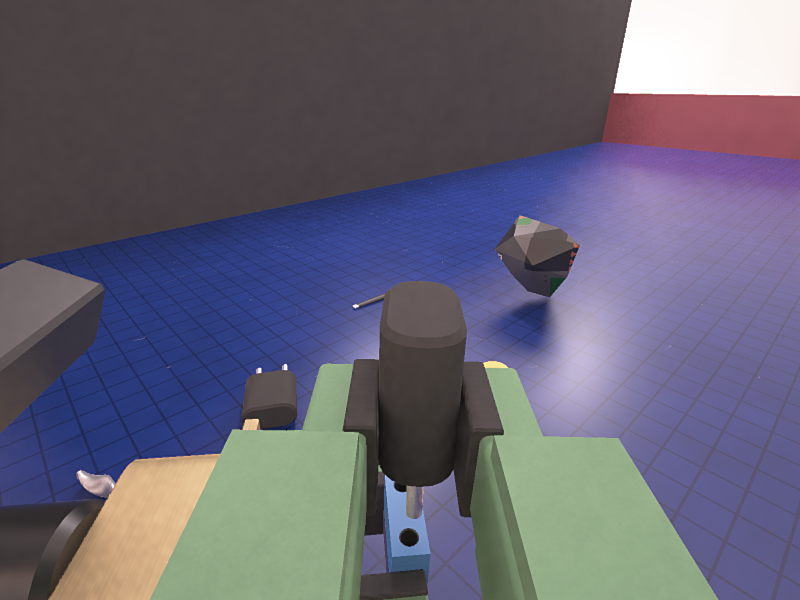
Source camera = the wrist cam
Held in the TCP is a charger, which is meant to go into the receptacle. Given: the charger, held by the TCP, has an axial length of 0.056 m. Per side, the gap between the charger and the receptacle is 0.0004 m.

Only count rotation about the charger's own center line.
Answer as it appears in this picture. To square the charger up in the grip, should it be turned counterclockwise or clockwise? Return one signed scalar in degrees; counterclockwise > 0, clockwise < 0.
2
